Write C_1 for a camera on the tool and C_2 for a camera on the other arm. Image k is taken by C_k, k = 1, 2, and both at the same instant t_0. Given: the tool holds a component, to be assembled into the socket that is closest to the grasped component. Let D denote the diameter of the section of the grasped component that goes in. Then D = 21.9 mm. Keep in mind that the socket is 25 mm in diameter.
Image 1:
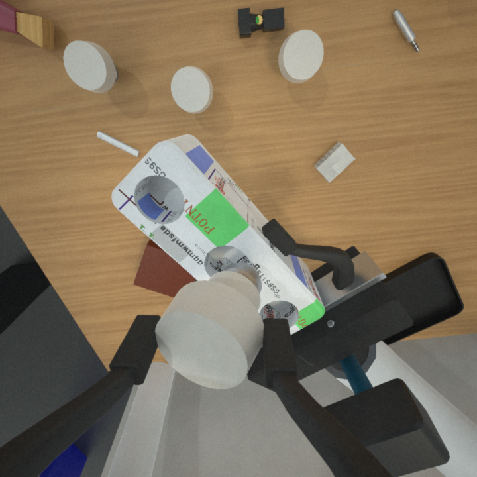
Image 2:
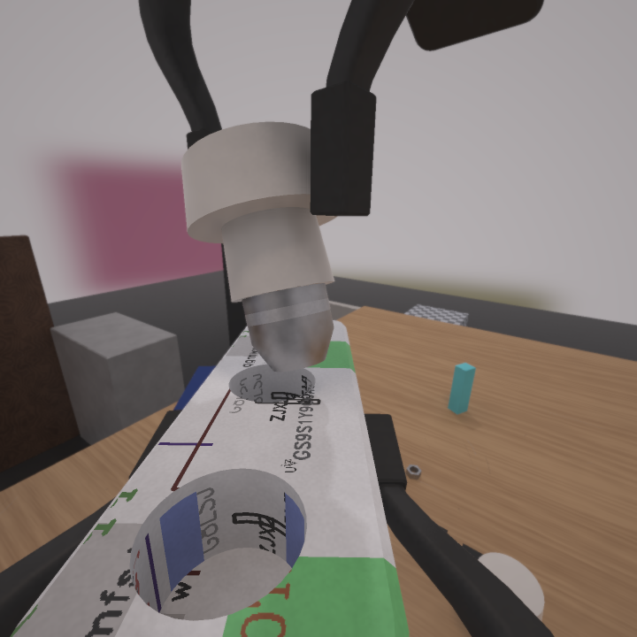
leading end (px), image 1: [245, 274]
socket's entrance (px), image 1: [226, 265]
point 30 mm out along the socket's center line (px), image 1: [221, 300]
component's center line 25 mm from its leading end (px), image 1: [228, 303]
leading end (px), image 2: [299, 364]
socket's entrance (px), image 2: [272, 380]
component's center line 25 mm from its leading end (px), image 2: [279, 270]
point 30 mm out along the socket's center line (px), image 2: [269, 278]
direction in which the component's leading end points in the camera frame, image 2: [0.20, 0.98, 0.07]
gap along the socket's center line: 8.6 mm
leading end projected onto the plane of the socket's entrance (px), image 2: [299, 393]
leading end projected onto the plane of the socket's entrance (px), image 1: [245, 265]

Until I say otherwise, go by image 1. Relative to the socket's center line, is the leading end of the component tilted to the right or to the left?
right

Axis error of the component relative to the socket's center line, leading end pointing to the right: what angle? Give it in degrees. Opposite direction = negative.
+18

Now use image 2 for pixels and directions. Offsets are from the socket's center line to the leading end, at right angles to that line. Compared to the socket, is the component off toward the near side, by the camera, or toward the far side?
Toward the near side, 8.2 mm.
